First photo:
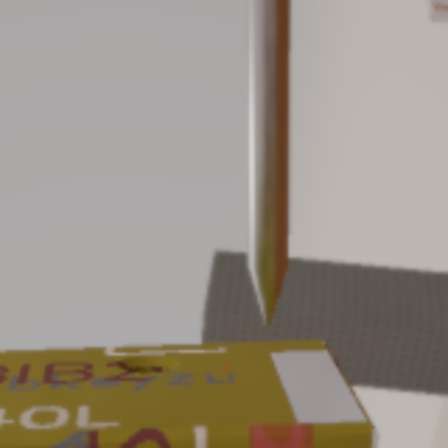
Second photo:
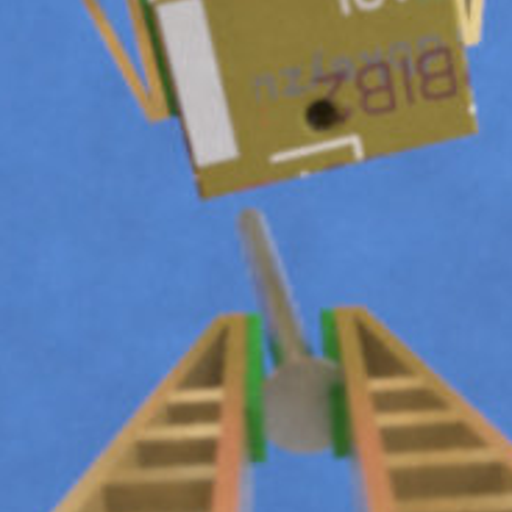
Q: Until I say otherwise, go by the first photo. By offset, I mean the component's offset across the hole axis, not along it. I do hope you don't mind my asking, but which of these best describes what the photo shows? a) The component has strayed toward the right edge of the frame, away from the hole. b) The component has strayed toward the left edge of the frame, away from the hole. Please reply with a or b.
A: a
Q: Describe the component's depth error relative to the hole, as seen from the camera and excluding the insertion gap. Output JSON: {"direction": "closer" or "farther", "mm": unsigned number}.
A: {"direction": "farther", "mm": 11.9}
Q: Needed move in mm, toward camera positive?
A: 11.9 mm
